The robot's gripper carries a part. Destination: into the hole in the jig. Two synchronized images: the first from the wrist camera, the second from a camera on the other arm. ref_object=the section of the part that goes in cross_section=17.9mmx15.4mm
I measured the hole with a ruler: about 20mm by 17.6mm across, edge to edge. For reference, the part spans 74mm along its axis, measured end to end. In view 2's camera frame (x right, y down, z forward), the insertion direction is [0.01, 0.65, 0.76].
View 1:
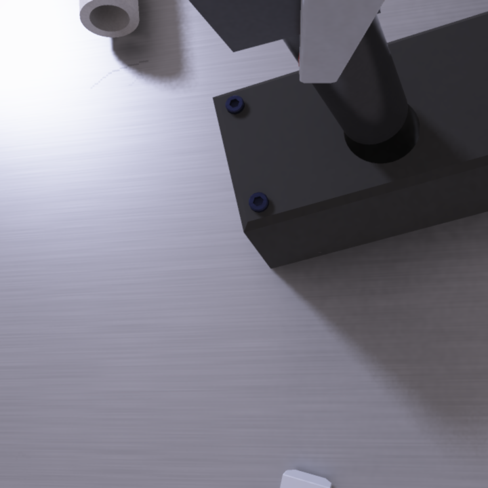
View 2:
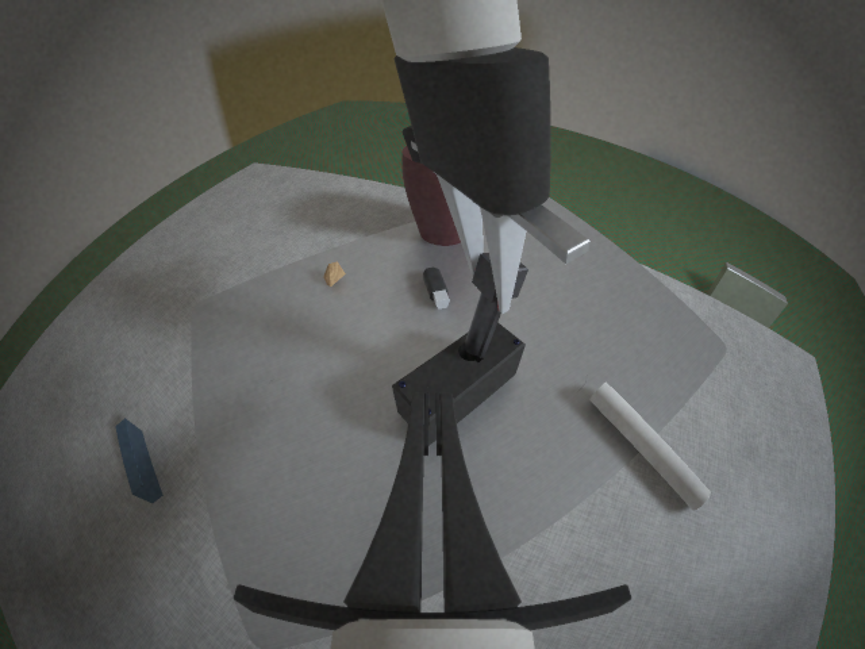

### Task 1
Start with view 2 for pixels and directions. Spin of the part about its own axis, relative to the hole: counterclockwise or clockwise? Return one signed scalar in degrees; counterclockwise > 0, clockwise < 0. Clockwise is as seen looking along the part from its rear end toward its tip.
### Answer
-13

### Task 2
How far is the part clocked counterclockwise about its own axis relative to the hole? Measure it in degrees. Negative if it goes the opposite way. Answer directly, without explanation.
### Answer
-13

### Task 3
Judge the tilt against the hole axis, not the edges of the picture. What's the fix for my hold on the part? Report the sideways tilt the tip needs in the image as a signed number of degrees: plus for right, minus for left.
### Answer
9°

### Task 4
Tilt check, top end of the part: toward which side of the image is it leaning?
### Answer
Right

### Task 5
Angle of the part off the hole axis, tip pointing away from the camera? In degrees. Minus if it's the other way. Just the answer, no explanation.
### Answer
-10

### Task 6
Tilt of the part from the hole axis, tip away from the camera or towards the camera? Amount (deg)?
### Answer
towards, 10°

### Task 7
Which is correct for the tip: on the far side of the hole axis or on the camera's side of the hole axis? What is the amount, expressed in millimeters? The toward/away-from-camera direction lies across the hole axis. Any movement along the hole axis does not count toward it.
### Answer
0 mm

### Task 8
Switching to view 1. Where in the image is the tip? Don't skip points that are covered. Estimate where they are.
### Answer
[373, 113]

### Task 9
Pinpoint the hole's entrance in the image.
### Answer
[381, 129]

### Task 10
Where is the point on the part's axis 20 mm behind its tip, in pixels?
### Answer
[352, 72]

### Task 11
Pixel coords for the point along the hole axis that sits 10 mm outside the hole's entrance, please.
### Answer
[383, 108]

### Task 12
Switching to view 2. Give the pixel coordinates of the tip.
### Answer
[474, 348]

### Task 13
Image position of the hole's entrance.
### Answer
[470, 351]

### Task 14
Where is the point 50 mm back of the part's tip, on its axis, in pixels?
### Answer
[493, 292]

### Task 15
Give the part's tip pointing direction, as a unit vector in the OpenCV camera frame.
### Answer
[-0.17, 0.74, 0.65]

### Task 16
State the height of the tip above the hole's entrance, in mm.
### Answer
5 mm

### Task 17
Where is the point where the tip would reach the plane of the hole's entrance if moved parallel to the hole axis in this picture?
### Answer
[473, 352]

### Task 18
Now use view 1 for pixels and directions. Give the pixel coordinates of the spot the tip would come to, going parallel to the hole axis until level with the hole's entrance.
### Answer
[372, 123]
